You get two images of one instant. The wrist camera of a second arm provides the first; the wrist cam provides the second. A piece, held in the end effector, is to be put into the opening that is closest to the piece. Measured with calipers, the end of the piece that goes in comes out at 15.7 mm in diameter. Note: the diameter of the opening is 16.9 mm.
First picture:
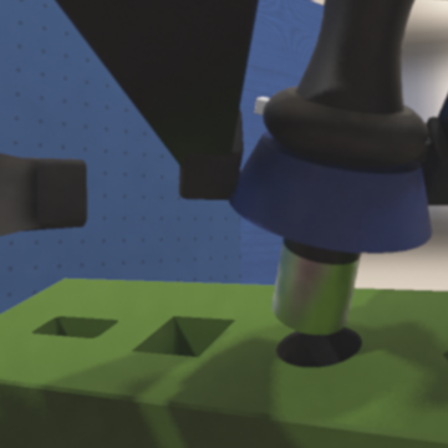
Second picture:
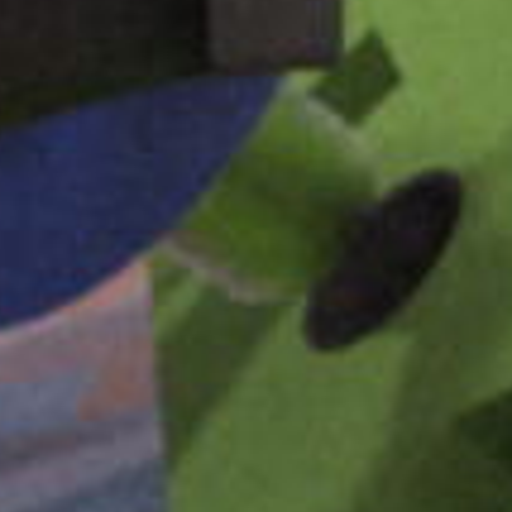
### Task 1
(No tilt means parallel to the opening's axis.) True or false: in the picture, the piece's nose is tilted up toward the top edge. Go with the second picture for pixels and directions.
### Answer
True

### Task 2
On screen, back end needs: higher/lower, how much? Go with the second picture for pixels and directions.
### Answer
Higher, 3°

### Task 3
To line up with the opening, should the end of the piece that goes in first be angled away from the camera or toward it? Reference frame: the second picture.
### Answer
toward

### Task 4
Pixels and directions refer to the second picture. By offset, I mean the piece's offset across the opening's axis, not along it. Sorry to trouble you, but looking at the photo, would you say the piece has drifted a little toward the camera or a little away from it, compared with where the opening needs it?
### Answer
away

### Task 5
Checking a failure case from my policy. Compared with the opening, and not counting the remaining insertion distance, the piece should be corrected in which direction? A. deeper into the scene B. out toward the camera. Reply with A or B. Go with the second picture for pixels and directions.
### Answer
B

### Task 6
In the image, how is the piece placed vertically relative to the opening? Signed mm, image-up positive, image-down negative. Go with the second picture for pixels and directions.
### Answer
-1.5 mm

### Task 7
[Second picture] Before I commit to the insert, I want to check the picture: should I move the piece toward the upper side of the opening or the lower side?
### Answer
Move it toward the upper side in the picture.
